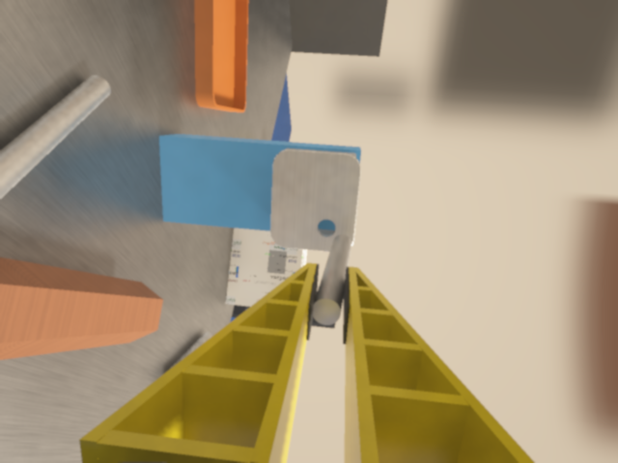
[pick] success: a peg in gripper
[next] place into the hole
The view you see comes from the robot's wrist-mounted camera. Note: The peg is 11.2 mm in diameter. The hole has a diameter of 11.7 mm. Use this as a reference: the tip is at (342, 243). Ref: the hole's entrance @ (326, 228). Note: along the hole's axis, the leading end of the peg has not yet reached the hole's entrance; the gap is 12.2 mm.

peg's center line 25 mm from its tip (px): (338, 257)
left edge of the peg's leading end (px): (333, 241)
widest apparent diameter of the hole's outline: 19 px
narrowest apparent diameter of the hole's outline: 18 px
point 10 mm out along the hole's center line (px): (325, 232)
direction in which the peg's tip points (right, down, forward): [0.15, -0.27, 0.95]
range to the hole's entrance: 24.2 cm
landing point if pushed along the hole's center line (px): (342, 237)

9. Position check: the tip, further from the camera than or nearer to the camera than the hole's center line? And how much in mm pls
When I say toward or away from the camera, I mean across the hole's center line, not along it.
4.4 mm further

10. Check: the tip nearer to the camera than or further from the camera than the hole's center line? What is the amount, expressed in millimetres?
4.4 mm further

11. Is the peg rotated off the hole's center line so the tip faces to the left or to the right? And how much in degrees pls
3° right
